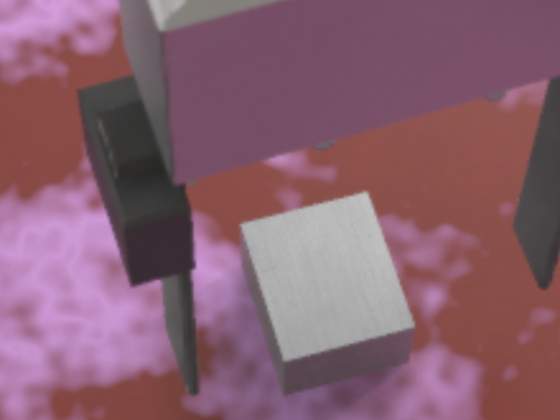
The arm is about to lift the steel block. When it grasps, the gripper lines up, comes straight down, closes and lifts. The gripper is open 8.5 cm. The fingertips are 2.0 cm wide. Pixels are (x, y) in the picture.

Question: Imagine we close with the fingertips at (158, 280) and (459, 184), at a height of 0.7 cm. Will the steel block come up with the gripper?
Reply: Yes.
